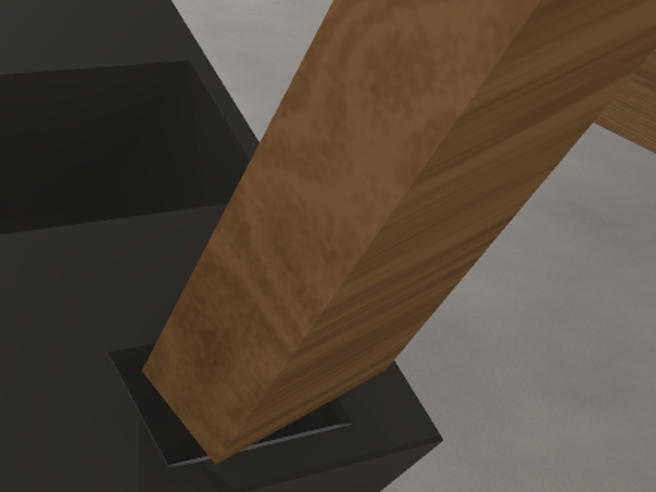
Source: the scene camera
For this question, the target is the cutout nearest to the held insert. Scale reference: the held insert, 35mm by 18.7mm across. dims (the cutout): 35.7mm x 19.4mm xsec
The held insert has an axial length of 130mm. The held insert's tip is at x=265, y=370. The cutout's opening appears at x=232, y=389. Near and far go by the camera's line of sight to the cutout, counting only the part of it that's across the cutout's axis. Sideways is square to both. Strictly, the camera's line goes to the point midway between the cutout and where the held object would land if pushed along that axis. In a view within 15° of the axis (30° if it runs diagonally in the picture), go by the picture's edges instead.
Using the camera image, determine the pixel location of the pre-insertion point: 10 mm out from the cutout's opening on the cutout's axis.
x=267, y=351

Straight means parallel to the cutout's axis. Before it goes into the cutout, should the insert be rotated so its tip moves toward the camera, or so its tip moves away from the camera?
It should be rotated so its tip moves toward the camera.

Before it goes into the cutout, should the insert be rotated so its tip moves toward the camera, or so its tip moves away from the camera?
It should be rotated so its tip moves toward the camera.

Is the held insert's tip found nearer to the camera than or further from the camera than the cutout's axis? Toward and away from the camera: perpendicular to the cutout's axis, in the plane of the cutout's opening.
Further

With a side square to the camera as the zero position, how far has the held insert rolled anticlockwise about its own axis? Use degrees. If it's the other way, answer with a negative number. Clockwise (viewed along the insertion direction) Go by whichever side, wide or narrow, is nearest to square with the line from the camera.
-23.1

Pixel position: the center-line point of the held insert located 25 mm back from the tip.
x=333, y=270

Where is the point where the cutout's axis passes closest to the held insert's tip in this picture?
x=249, y=370

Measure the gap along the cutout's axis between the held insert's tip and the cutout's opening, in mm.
5.0 mm

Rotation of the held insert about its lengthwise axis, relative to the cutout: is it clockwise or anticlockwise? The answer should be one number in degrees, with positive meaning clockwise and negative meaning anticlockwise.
-9.8

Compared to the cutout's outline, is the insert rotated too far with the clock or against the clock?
against

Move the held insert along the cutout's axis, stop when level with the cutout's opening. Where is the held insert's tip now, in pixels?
x=248, y=388

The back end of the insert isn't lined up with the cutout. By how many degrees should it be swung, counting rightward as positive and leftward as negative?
+5.8°

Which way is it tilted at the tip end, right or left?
right

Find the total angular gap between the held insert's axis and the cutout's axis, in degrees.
11.3°
